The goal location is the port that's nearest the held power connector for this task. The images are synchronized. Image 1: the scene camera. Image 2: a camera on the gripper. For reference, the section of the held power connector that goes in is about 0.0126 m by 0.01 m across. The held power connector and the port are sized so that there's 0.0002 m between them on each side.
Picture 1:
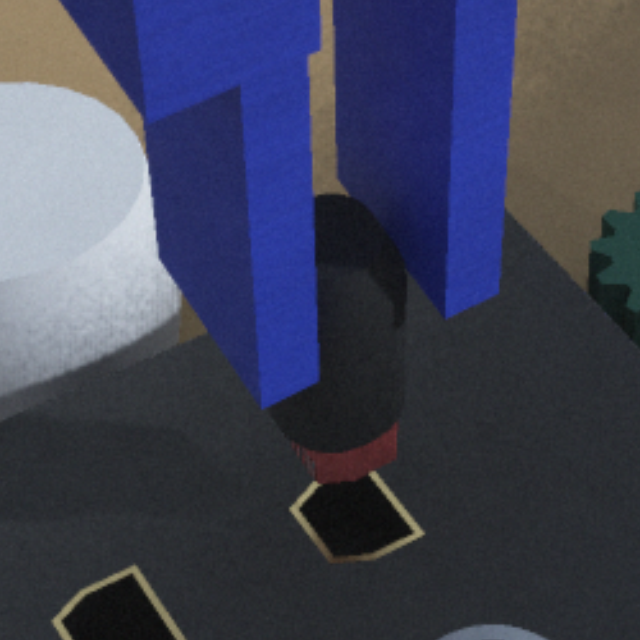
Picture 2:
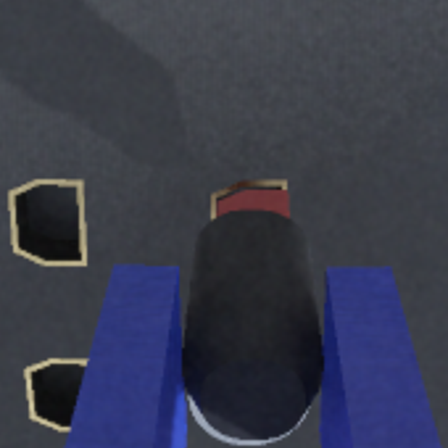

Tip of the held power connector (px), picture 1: [335, 440]
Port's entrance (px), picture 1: [352, 515]
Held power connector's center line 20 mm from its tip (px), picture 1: [332, 343]
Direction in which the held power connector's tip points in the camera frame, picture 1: [-0.03, 0.65, 0.76]
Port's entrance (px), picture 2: [249, 224]
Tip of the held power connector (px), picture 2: [252, 227]
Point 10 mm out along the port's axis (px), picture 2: [252, 248]
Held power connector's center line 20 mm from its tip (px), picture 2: [252, 302]
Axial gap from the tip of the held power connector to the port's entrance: 10.6 mm
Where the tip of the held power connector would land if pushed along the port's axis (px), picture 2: [248, 204]
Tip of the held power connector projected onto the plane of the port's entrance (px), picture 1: [337, 497]
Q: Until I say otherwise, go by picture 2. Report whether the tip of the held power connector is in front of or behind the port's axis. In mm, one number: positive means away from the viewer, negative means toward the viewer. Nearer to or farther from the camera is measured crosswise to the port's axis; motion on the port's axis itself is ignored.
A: -3.4
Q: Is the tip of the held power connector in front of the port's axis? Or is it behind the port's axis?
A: In front
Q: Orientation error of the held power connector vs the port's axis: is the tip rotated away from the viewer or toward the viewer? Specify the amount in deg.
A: Toward, 7 degrees
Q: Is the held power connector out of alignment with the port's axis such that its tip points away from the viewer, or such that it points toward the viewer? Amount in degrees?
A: Toward, 7 degrees
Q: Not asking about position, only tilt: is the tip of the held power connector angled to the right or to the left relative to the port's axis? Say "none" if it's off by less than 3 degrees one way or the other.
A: Right
